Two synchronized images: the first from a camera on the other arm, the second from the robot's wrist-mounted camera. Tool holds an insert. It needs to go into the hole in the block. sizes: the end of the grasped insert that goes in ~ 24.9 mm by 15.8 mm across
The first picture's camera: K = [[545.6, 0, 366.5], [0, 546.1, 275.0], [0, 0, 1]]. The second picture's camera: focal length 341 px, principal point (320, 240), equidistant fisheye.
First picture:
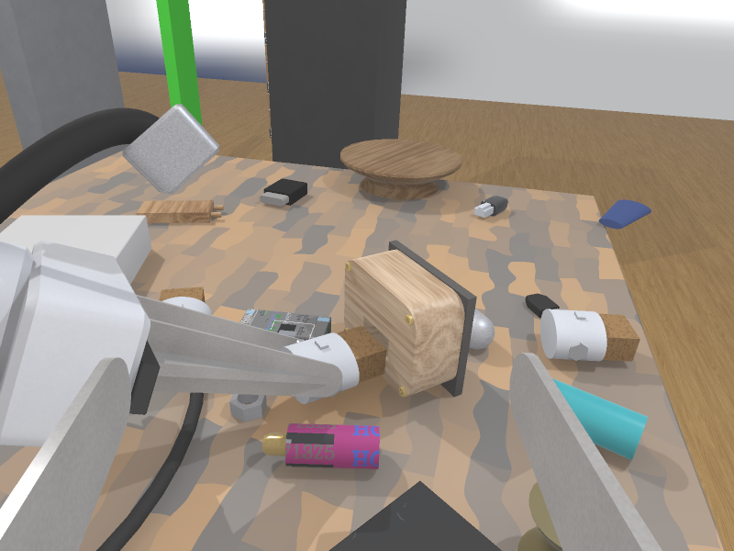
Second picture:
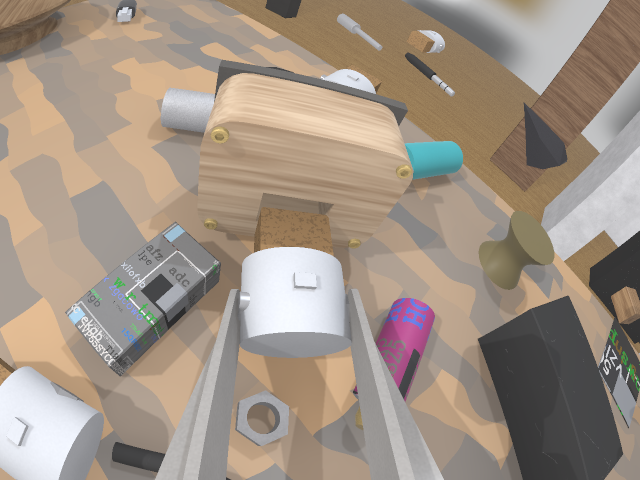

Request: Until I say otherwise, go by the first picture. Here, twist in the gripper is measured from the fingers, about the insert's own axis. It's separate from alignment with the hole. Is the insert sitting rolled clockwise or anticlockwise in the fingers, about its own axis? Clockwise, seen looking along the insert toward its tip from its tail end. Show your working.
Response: Across its tip, its midline runs from (372, 360) to (374, 337)
Square in the fingers, that would run from (374, 361) to (372, 336)
So it's rolled about 14° clockwise
Final answer: clockwise
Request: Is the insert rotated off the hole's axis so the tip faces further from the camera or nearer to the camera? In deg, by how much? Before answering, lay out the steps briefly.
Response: If it were straight, the insert would be seen about 64° from end-on
It's seen about 62° from end-on
Its tail end leans 64 - 62 = 2° nearer to the camera, so its tip points further from the camera
Final answer: further, 2 deg
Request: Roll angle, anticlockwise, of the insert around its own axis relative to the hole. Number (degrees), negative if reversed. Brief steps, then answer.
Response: Across its tip, its midline runs from (372, 360) to (374, 337)
Matched to the hole, that would run from (372, 360) to (374, 337)
So it's rolled about 0°
Final answer: 0
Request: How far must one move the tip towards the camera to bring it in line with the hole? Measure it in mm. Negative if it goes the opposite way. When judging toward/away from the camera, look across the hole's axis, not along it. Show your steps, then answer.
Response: The first picture: tip at (373, 349), hole at (375, 340)
The second picture: tip at (290, 223), hole at (293, 212)
Let g be the gap along the axis, d the offset away from the first picture's camera, and s the offset downward in the first picture
s ≈ 4.2 mm
In the first picture it looks 2.4 mm out along the axis: 0.9 g + 0.44 d = 2.4
In the second picture it looks -1.2 mm across the axis (right is positive): -0.89 d + 0.45 s = -1.2
Solving: g = 1.0 mm, d = 3.5 mm
Final answer: 3.5
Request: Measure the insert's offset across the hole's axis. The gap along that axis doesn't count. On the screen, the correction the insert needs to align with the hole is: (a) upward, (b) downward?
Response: (a) upward
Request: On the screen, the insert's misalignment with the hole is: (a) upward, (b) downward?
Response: (b) downward
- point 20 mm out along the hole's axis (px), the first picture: (342, 350)
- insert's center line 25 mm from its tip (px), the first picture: (332, 362)
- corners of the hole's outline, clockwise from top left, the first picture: (363, 315), (388, 340), (387, 365), (362, 340)
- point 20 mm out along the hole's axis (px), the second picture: (293, 259)
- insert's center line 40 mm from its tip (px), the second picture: (295, 323)
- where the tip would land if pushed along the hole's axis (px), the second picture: (290, 221)
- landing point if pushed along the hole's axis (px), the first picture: (375, 348)
